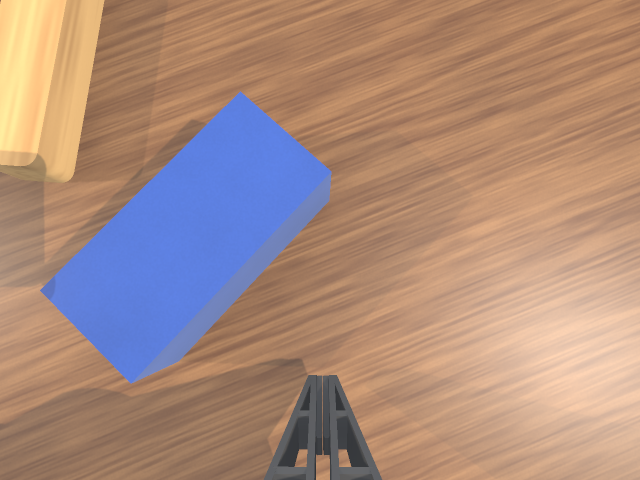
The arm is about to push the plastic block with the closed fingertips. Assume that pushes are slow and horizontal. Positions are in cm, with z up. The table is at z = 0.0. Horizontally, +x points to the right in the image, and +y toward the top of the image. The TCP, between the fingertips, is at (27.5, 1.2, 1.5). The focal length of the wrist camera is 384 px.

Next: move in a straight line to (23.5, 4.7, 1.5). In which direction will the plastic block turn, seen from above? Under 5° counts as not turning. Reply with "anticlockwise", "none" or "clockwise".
clockwise

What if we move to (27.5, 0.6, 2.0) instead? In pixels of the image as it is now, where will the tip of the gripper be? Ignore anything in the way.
(322, 409)

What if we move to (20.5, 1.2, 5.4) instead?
(2, 424)

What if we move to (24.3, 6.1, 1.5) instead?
(225, 234)

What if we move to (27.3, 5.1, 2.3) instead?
(314, 261)
